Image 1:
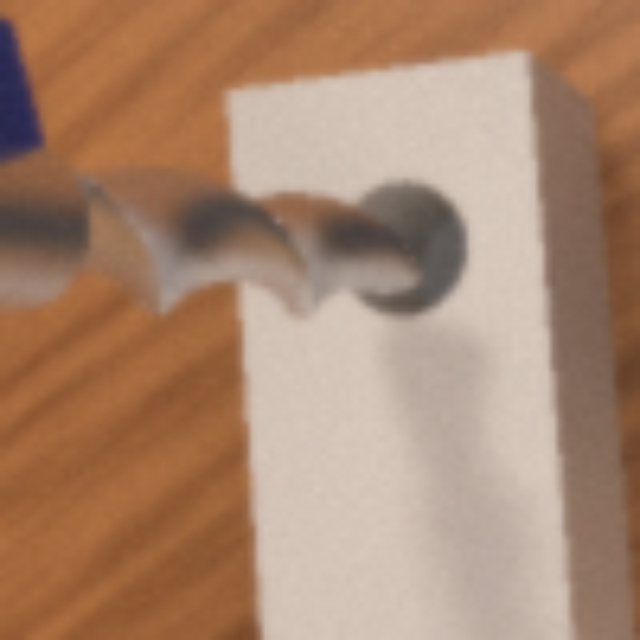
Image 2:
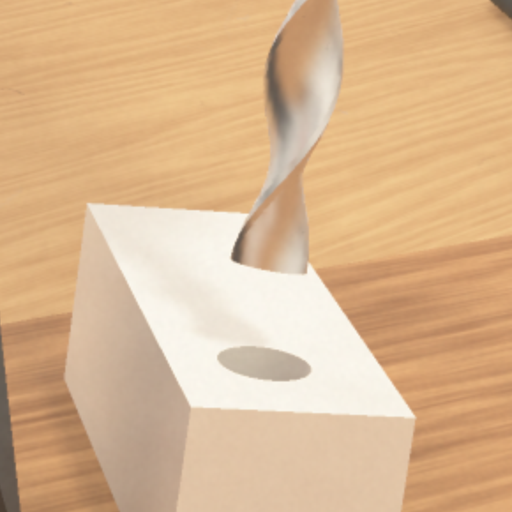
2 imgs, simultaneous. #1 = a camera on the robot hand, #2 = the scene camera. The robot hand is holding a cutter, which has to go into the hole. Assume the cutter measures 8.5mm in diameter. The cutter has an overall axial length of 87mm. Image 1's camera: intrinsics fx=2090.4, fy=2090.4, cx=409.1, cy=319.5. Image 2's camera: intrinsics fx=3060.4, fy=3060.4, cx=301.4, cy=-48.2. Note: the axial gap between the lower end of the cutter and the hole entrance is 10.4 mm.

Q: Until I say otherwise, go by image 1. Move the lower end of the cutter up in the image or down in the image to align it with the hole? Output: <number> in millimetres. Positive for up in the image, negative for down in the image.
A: +1.8
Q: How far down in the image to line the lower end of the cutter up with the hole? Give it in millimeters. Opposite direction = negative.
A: -1.8
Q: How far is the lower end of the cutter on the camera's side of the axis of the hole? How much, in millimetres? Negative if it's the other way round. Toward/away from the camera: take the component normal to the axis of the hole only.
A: +1.3
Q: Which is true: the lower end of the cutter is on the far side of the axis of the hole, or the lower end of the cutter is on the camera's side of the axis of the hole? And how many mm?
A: 1.3 mm to the camera's side
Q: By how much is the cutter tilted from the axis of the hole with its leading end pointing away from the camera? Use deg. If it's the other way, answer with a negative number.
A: -2
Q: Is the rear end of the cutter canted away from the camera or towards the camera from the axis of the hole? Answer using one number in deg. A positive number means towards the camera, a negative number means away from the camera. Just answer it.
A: -2
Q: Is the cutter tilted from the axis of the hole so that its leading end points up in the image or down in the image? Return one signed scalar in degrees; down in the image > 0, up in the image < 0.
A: -3
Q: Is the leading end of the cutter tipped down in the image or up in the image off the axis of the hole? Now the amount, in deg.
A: 3° up
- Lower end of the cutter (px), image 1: (367, 264)
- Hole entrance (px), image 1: (402, 248)
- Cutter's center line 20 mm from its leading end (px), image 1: (252, 251)
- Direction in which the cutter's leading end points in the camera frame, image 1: [0.34, 0.01, 0.94]
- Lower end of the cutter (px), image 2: (268, 266)
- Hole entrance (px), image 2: (264, 363)
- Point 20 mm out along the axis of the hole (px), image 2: (289, 188)
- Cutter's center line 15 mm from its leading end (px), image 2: (292, 133)
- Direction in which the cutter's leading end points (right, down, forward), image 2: [-0.17, 0.97, 0.16]
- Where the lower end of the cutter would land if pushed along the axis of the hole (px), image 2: (255, 356)
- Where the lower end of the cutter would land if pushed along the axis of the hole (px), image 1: (410, 276)
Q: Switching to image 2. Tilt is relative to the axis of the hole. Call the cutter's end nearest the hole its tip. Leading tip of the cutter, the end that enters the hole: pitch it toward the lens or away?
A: Away
